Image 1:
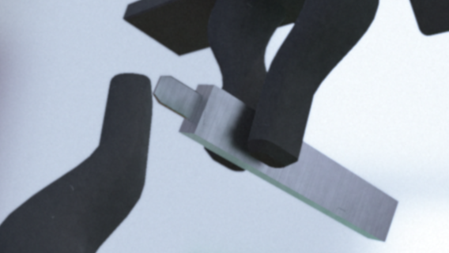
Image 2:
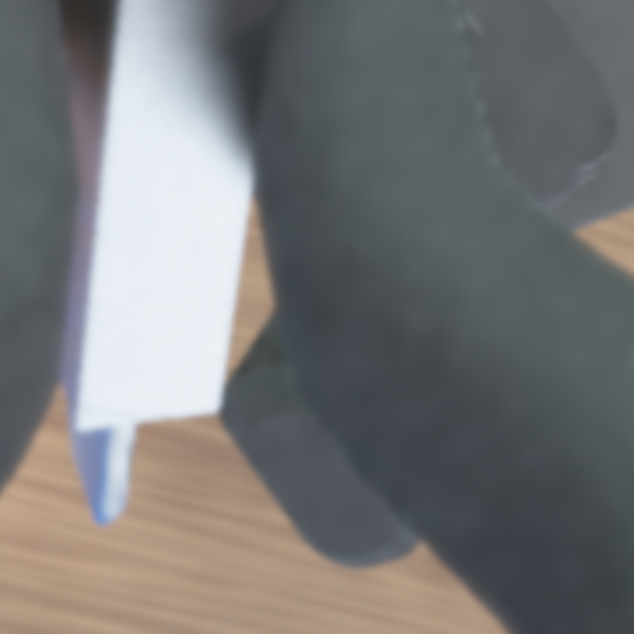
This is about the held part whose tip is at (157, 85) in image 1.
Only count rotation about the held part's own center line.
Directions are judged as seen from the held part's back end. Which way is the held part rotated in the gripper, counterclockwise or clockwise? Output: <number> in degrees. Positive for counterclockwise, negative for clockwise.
10
